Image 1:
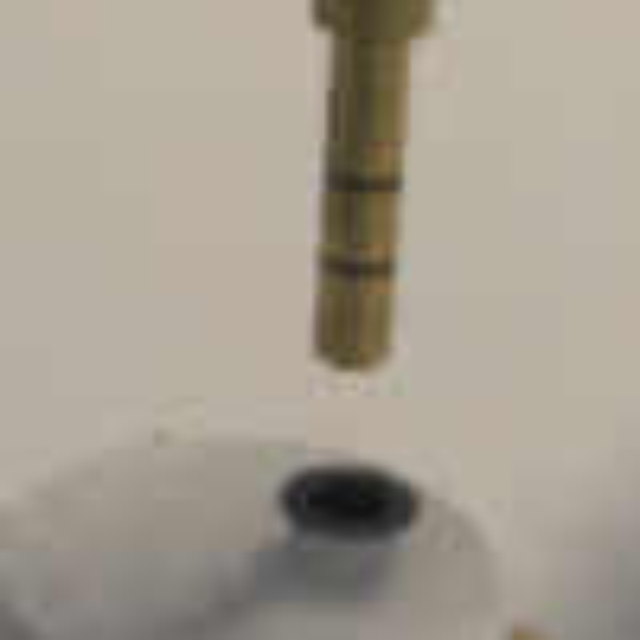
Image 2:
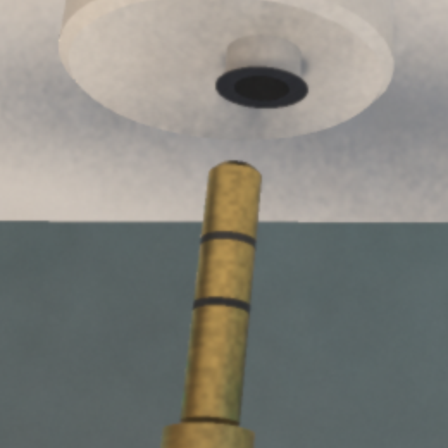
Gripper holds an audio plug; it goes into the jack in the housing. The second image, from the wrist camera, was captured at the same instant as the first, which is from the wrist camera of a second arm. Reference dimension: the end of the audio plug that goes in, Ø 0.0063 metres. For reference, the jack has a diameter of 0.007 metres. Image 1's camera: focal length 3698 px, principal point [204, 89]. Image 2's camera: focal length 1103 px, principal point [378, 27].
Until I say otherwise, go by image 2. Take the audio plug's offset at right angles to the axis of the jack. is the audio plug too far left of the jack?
yes
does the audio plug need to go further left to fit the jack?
no
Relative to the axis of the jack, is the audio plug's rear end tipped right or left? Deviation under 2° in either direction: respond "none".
none
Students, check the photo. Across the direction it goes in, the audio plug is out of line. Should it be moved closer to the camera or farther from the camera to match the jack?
Farther
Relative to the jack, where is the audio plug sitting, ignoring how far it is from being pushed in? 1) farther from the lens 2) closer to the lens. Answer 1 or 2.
2
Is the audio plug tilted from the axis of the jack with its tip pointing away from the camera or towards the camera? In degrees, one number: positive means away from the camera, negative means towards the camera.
0
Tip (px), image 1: [351, 359]
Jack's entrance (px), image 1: [348, 502]
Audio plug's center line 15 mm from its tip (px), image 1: [361, 192]
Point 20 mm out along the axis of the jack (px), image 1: [367, 286]
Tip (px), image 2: [236, 167]
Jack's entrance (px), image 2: [261, 88]
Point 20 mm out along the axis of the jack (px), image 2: [252, 240]
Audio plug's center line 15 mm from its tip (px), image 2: [223, 291]
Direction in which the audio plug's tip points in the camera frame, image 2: [0.03, -0.86, 0.51]
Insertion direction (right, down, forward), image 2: [0.00, -0.87, 0.50]
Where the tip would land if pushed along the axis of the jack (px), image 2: [242, 80]
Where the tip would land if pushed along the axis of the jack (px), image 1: [340, 483]
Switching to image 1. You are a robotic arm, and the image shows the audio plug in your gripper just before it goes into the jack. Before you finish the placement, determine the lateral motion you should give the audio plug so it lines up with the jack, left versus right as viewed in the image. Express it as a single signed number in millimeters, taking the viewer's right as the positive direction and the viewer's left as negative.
+1 mm
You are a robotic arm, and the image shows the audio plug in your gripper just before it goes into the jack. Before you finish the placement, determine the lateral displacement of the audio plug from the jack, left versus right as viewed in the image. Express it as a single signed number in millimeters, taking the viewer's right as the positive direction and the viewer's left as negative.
-1 mm
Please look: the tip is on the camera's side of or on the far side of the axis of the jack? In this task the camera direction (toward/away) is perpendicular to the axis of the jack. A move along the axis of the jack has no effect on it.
Far side
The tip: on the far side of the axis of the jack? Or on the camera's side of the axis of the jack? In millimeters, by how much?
3 mm to the far side
